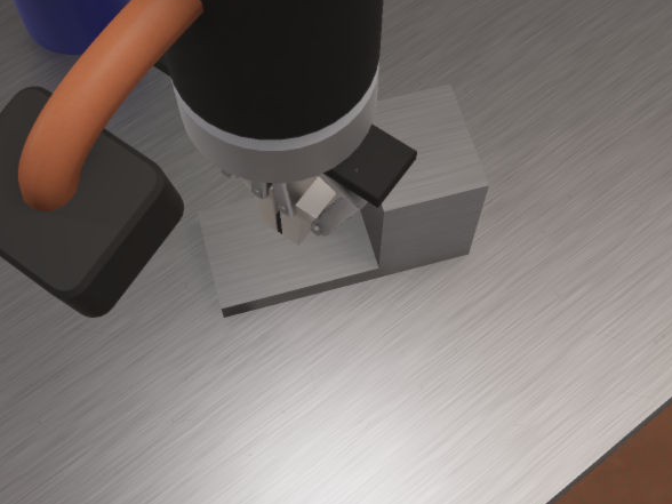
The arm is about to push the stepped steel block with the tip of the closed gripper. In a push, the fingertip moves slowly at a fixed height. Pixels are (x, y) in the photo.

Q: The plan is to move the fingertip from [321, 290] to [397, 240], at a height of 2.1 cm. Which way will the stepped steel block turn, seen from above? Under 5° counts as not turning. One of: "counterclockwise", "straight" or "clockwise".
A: counterclockwise

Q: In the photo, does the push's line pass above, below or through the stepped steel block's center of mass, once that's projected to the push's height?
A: Below it

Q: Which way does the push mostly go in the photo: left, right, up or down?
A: right
